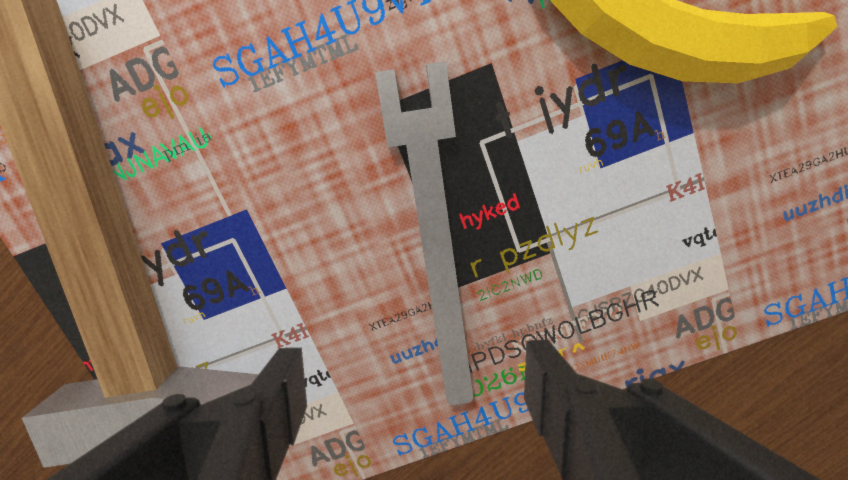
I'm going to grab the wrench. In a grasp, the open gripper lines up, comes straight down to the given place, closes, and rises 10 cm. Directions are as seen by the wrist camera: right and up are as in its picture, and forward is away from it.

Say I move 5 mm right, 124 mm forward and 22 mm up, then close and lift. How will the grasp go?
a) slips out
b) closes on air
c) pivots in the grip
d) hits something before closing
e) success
e
